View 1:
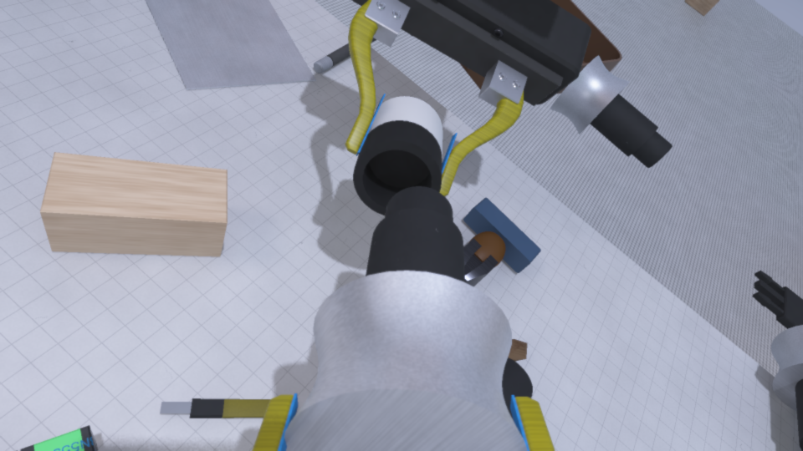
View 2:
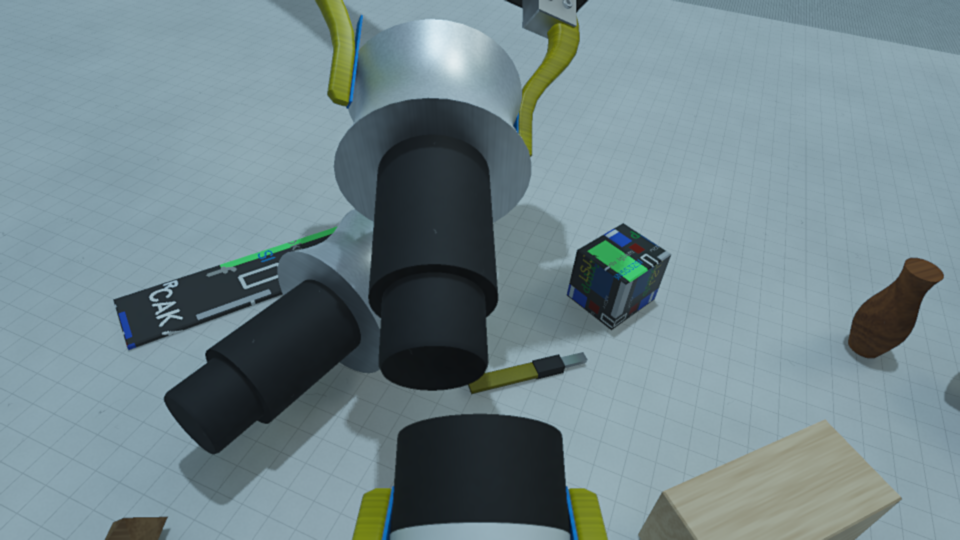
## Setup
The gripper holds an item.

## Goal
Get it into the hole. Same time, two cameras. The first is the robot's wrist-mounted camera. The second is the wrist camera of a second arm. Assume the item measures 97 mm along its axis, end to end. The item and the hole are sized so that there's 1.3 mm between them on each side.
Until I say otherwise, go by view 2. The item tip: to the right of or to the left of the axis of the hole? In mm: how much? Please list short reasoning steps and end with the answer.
Leading end at (433, 369), hole at (479, 439)
Gap along the axis ≈ 16.1 mm
Pushed straight in, it lands at (430, 438)
Its miss has a component of 49.1 px to the left
Scale that way ≈ 4.48 px/mm
Offset = 49.1 / 4.48 = 11.0 mm
Final answer: 11.0 mm left

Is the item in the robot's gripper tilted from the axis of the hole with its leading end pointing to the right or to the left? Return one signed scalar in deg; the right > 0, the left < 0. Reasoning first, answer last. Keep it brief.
Leading end at (433, 369)
50 mm back along its center line: (433, 208)
If it were straight, that would be at (441, 201)
The difference has a component of 7.3 px to the left
At about 3.55 px/mm, that's 7.3 / 3.55 = 2.1 mm
Its tail end leans asin(2.1 / 50) = 2° that way, so its leading end points to the right
Final answer: +2

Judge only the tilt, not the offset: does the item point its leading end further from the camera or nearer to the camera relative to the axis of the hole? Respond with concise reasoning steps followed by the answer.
Leading end at (433, 369)
50 mm back along its center line: (433, 208)
If it were straight, that would be at (441, 201)
The difference has a component of 6.2 px further from the camera
At about 2.17 px/mm, that's 6.2 / 2.17 = 2.9 mm
Its tail end leans asin(2.9 / 50) = 3° that way, so its leading end points nearer to the camera
Final answer: nearer
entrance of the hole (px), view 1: (397, 181)
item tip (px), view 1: (419, 212)
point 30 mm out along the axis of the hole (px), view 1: (390, 222)
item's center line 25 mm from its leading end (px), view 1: (416, 255)
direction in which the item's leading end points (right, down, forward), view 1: [0.07, -0.63, 0.77]
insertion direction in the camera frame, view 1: [0.08, -0.57, 0.82]
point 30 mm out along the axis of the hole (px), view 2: (479, 318)
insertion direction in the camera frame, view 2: [0.00, 0.85, -0.52]
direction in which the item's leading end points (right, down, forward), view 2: [0.04, 0.82, -0.56]
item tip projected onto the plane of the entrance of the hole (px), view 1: (421, 191)
